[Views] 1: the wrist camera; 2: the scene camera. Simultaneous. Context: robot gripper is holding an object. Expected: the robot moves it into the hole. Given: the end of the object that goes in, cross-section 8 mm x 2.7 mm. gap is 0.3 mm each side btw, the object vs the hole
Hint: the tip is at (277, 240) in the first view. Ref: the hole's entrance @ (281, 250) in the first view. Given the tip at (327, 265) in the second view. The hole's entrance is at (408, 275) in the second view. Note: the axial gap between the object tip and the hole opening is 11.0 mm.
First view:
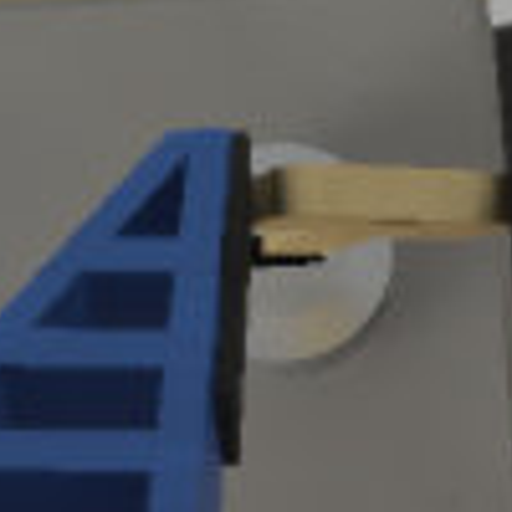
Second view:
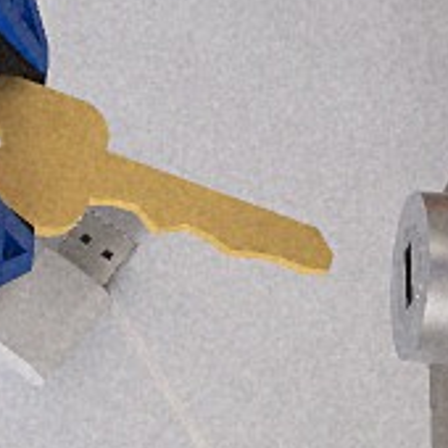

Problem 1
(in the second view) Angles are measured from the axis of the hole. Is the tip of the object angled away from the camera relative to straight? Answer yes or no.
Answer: yes
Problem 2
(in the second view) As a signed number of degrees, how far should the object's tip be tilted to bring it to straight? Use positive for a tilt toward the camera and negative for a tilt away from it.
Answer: +4°
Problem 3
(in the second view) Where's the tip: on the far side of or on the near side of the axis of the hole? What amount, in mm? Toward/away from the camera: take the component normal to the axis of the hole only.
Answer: near side, 1 mm
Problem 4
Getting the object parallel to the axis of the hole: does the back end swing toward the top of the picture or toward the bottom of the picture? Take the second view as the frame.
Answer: down
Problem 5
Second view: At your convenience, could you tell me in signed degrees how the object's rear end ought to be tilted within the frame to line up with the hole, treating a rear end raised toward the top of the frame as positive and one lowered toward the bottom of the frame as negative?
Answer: -16°
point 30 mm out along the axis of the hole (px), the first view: (265, 174)
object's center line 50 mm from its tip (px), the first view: (404, 195)
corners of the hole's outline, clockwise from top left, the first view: (238, 237), (322, 232), (324, 263), (240, 269)
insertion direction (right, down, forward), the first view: [-0.01, 0.27, 0.96]
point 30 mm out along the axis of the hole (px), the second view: (183, 259)
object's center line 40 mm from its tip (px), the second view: (44, 161)
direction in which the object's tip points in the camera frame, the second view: [0.94, 0.34, 0.02]
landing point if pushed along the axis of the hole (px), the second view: (411, 271)
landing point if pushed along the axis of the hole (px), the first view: (282, 264)
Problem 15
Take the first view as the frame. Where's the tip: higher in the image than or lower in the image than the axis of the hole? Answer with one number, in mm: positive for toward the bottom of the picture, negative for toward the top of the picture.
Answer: +1
